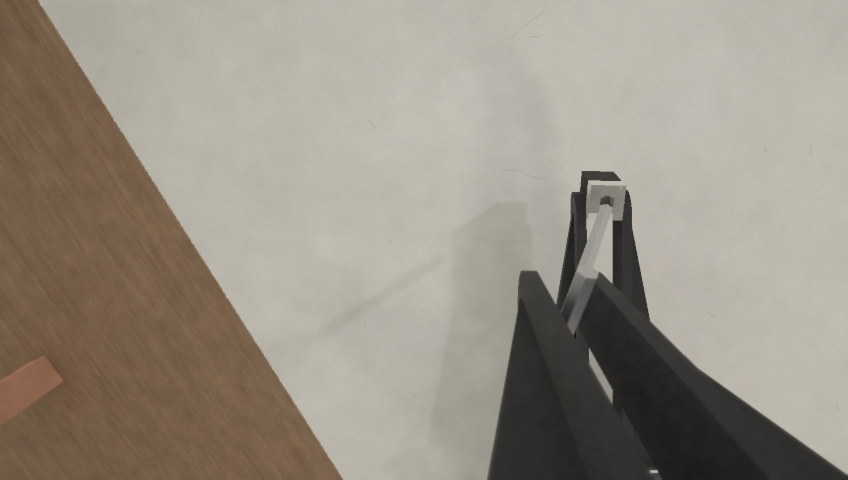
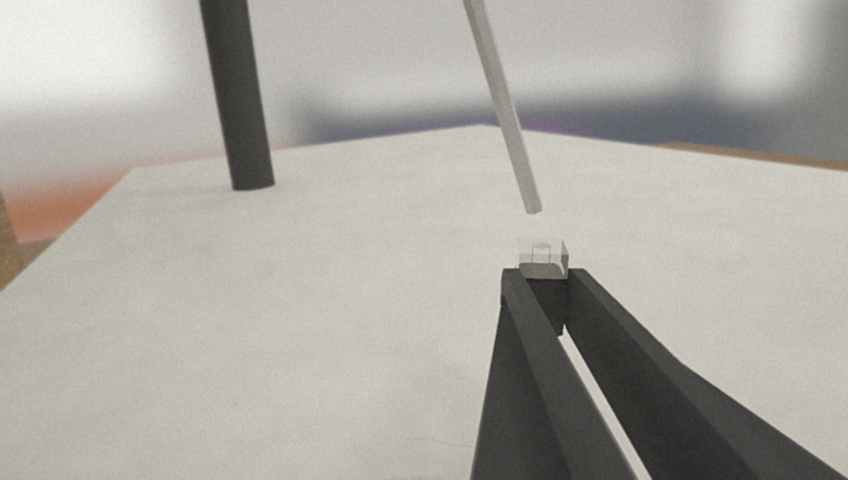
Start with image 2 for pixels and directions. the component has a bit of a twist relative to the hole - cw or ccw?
cw

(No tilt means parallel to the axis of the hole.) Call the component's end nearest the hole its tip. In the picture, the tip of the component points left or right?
right

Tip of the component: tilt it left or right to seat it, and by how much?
Left by 17°

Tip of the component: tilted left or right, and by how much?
Right by 17°

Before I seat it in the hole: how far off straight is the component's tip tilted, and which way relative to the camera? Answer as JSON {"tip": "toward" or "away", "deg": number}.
{"tip": "away", "deg": 13}

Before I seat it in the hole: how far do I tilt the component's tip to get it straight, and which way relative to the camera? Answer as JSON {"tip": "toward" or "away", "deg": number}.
{"tip": "toward", "deg": 13}

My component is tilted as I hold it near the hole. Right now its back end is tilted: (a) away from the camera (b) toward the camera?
b

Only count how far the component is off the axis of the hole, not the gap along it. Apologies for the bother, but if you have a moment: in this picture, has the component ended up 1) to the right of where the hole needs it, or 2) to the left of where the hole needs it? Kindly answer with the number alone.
2

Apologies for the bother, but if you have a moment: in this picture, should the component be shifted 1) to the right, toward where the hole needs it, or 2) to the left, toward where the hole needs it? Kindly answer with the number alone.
1
